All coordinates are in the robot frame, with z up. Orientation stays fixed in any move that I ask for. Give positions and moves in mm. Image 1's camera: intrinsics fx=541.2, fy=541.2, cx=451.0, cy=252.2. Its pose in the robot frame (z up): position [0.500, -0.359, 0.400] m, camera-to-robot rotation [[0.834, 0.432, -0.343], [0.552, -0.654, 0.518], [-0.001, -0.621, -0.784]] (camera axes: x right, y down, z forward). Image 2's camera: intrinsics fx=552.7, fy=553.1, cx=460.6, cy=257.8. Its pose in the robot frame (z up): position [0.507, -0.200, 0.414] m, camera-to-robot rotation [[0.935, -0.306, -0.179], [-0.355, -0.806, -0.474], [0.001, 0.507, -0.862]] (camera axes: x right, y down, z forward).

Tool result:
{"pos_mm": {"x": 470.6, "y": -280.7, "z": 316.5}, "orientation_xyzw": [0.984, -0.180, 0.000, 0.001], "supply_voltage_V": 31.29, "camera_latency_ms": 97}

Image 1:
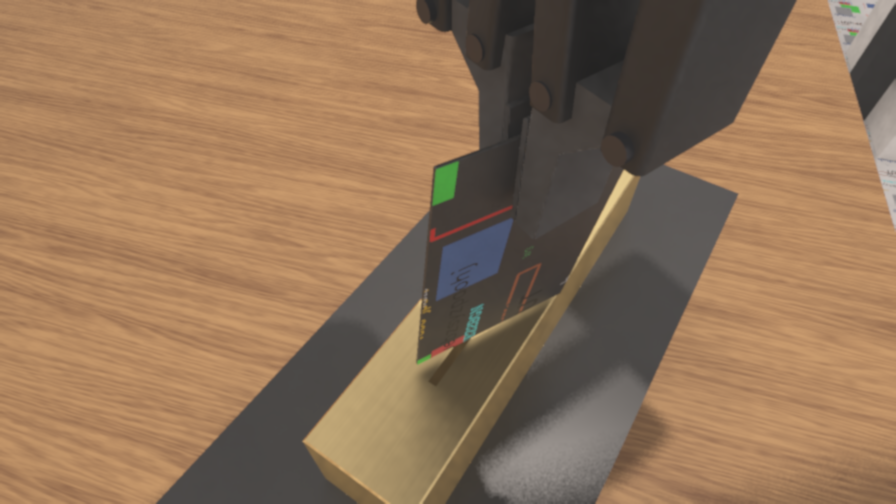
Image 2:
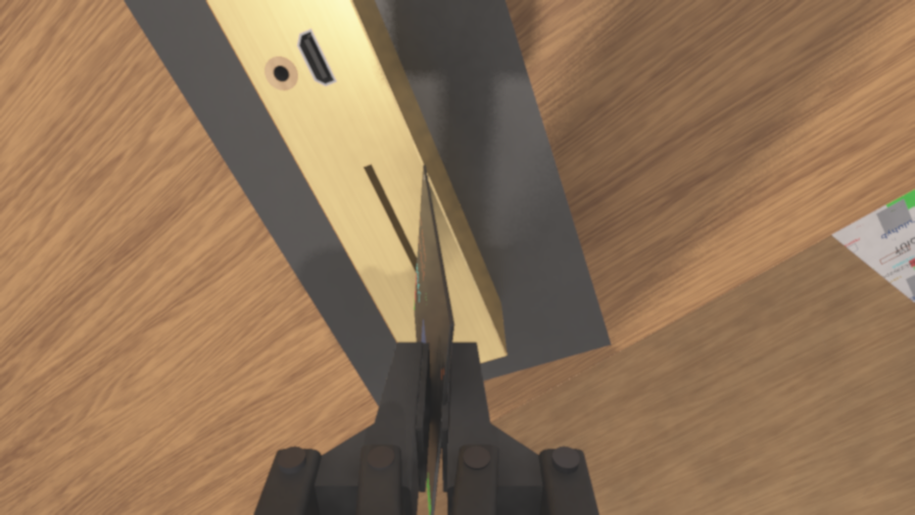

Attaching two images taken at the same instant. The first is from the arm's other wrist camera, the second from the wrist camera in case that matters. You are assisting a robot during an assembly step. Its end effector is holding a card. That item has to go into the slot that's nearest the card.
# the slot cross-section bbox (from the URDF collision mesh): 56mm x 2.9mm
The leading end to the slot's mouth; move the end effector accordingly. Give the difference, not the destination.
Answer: {"x": -5.2, "y": 2.1, "z": -2.0}
